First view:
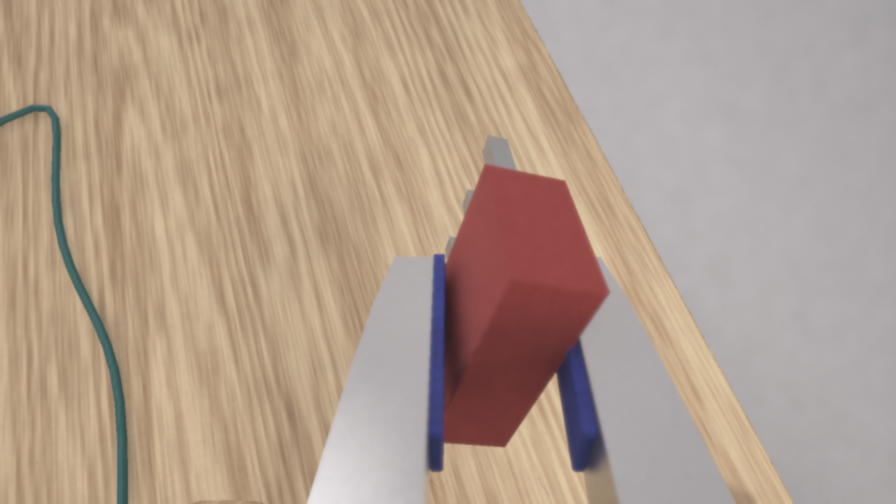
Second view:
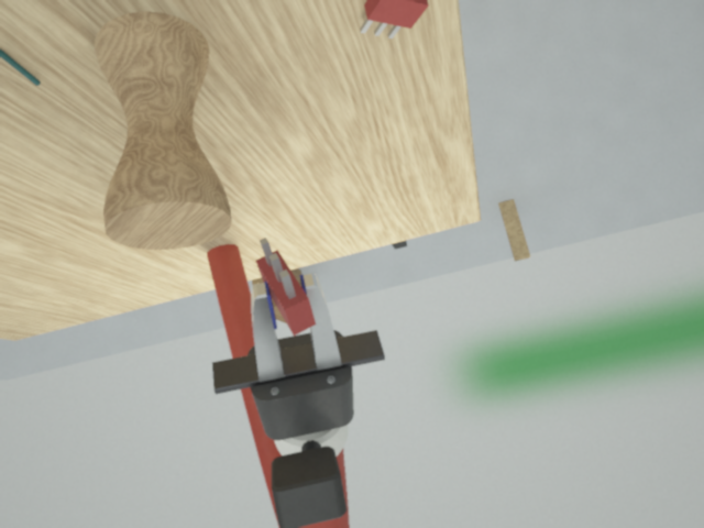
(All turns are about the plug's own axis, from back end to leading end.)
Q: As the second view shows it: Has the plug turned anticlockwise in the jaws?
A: yes
